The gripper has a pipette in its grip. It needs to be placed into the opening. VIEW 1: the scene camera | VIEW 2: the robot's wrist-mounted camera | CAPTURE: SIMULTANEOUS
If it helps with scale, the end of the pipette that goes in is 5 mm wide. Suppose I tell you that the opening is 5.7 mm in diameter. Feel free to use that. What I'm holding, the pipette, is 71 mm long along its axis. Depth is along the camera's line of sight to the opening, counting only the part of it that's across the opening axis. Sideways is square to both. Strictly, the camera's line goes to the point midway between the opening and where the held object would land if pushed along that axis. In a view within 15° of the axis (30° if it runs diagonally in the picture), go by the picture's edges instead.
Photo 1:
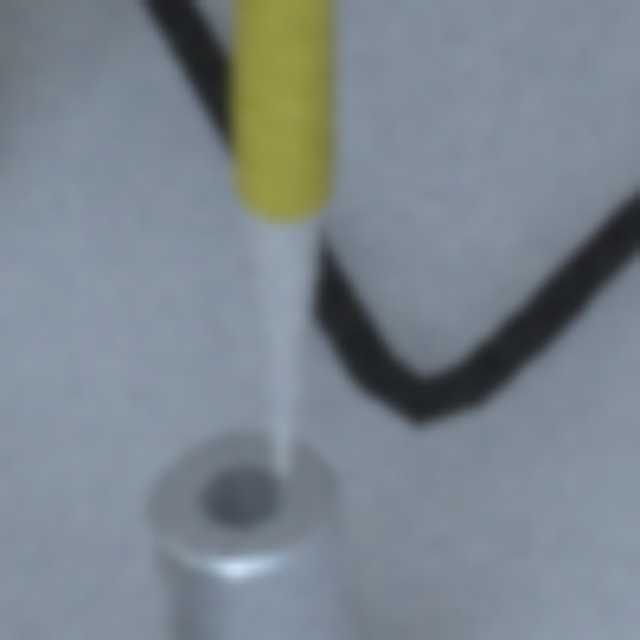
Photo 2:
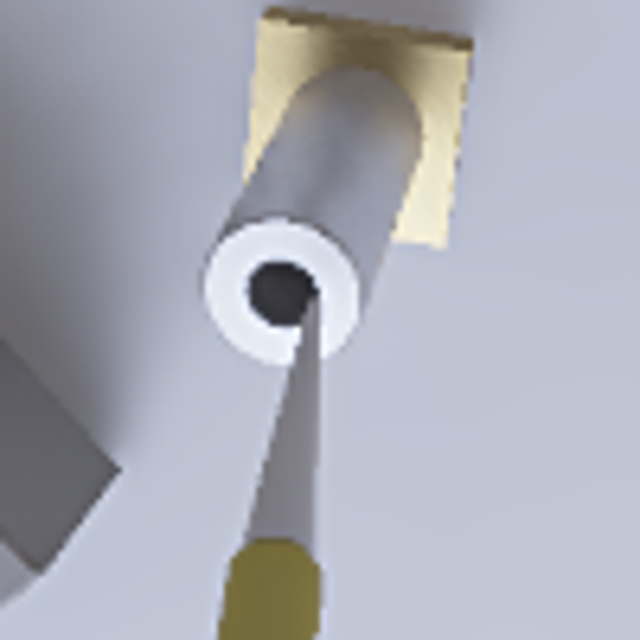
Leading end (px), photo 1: (283, 469)
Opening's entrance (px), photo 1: (242, 496)
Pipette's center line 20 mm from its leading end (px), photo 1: (284, 286)
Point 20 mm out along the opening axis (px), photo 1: (213, 282)
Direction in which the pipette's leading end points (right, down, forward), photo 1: [-0.09, 0.60, 0.79]
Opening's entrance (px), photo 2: (282, 294)
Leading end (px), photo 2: (315, 303)
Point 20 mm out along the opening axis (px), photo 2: (226, 422)
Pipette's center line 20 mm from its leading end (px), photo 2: (290, 472)
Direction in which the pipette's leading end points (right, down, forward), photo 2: [-0.08, -0.50, 0.86]
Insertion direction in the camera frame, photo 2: [0.00, -0.37, 0.93]
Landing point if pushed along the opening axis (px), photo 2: (319, 292)
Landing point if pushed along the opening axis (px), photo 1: (286, 489)

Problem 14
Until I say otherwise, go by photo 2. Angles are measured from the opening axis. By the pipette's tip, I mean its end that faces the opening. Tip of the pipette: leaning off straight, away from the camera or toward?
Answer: Toward

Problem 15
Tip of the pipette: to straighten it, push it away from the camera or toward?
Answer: Away

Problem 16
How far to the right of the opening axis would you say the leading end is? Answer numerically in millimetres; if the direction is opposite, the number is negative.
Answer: 2.5

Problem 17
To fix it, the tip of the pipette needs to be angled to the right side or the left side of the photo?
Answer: It needs to be angled to the right side.

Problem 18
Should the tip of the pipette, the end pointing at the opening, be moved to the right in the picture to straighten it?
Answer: Yes

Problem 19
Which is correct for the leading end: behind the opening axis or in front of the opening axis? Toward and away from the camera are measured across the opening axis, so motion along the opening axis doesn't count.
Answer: In front
